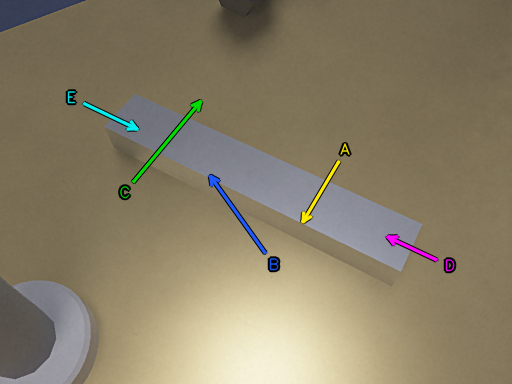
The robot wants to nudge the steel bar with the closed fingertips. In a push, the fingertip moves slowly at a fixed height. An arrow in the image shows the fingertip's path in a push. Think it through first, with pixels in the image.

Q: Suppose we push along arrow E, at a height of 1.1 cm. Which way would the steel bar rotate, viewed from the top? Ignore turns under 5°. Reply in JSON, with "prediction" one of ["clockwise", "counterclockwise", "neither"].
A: Center of mass: (252, 181)
Path: (84, 103) to (136, 128)
The line of the push goes through the center of mass.
That leaves almost no lever to turn it.
Answer: {"prediction": "neither"}
